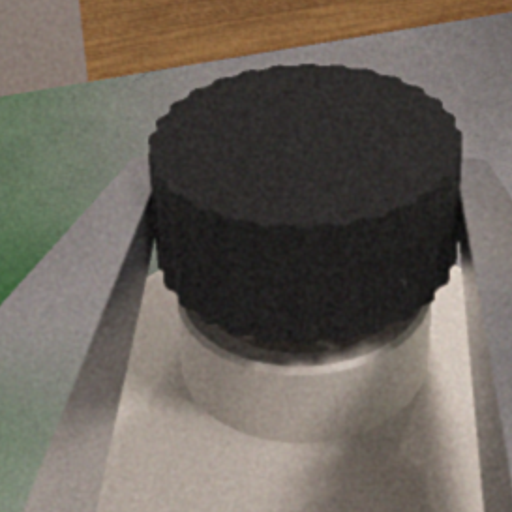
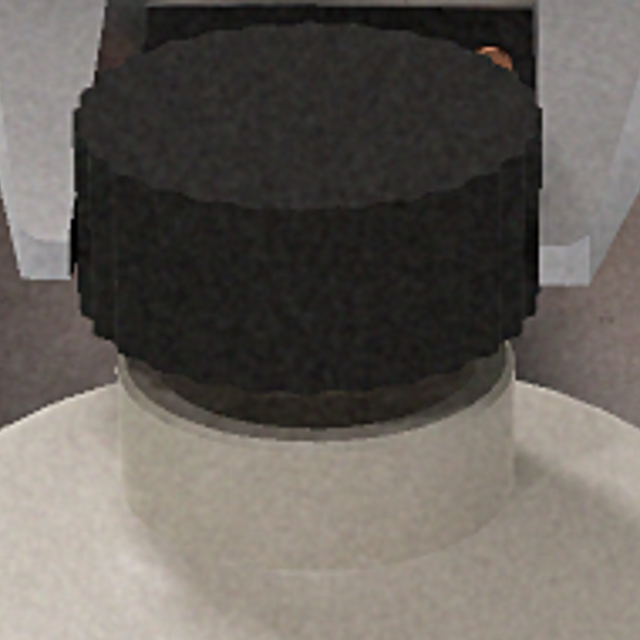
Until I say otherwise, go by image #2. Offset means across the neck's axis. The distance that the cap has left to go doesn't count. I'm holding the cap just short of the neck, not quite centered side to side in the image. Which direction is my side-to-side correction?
Rightward.
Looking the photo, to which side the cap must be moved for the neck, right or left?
Right
